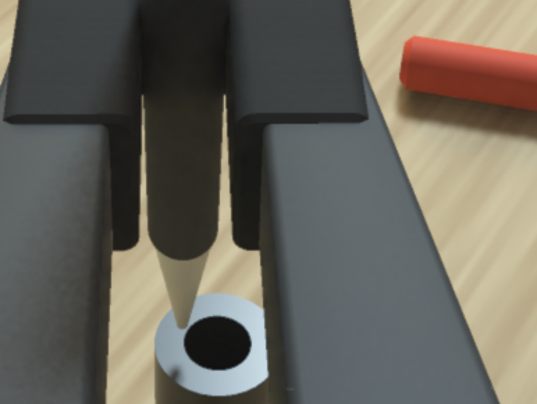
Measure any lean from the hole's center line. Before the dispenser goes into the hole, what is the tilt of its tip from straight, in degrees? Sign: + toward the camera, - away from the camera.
-16°

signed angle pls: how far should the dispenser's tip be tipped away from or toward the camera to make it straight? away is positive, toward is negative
-16°

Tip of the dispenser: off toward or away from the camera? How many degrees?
Away, 16°

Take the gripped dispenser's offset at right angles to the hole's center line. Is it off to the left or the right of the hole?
left

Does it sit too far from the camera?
No.

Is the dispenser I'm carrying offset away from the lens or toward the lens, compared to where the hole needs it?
It's offset toward the lens.

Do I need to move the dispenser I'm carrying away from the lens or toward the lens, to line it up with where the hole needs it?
I need to move it away from the lens.
